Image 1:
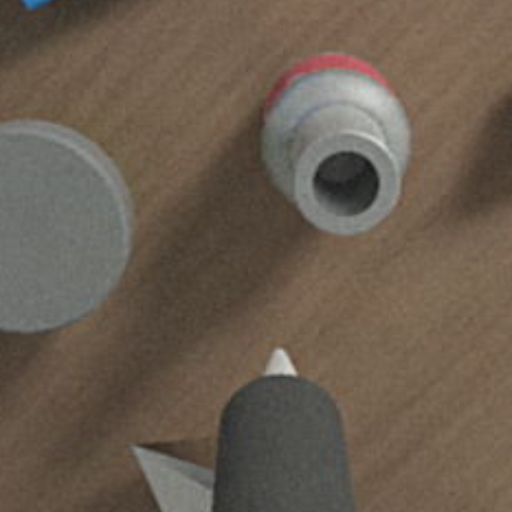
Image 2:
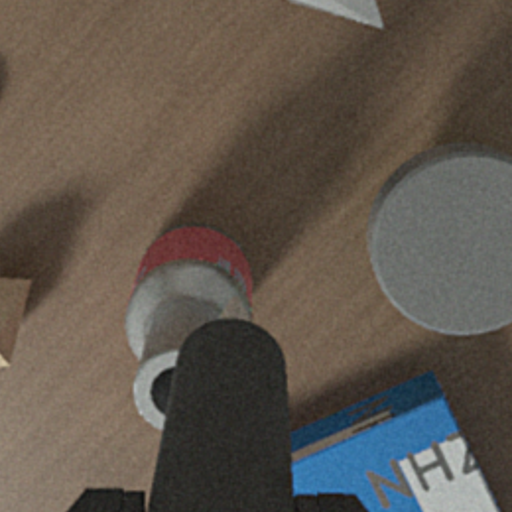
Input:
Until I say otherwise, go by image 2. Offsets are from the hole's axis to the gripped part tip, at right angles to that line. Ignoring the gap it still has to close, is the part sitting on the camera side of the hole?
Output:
Yes

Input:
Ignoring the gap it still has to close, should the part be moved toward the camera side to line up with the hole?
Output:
No

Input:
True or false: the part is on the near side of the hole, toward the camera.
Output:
True

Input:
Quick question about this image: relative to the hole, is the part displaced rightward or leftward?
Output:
It's displaced rightward.
